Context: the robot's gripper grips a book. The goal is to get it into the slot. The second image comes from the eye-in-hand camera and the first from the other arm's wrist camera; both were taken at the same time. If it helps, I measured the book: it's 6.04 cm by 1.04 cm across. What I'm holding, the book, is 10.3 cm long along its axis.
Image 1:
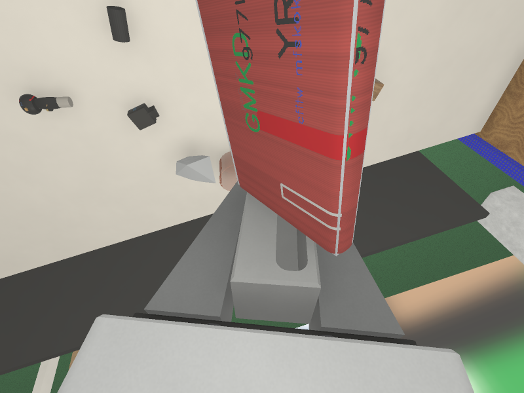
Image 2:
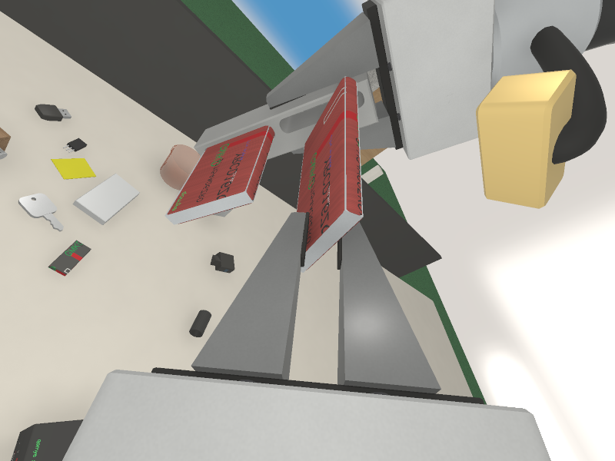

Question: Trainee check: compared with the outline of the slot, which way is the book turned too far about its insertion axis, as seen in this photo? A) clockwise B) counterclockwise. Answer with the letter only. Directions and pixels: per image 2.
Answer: B
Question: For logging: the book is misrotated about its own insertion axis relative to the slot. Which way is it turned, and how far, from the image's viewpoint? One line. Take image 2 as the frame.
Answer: counterclockwise 42 degrees
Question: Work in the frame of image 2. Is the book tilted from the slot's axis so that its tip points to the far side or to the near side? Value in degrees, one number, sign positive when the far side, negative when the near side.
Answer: -8
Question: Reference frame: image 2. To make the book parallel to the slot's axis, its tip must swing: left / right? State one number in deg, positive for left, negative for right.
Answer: -1
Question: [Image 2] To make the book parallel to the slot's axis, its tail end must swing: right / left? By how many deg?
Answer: 1 degree left
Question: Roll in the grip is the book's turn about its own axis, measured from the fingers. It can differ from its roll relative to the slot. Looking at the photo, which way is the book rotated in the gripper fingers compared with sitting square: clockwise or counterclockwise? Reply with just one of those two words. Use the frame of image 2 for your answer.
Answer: clockwise
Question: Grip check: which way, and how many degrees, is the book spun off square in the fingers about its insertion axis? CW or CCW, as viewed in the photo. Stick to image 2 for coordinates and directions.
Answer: CW 25°
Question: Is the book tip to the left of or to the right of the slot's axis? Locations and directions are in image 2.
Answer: right
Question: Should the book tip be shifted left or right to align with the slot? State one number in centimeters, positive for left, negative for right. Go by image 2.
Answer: +0.57
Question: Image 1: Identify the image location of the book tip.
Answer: (285, 208)
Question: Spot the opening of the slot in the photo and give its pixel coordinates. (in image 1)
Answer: (290, 209)
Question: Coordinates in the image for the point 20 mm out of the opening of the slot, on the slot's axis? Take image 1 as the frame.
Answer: (294, 171)
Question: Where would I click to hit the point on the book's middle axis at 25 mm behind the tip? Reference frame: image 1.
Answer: (280, 154)
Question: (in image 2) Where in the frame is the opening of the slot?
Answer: (320, 113)
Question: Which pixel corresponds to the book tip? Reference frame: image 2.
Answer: (328, 117)
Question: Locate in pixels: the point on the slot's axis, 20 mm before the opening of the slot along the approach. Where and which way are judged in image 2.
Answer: (318, 127)
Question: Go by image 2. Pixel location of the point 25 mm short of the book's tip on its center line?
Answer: (326, 141)
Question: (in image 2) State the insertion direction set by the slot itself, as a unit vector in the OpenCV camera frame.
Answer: [0.08, -0.73, 0.68]
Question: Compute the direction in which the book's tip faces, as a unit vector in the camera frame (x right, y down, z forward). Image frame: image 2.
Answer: [0.07, -0.82, 0.57]
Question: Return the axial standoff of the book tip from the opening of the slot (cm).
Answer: 0.51
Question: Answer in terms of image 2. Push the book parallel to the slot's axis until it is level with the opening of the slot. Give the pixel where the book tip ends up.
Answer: (328, 114)
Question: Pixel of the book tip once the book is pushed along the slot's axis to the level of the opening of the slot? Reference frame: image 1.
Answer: (285, 217)
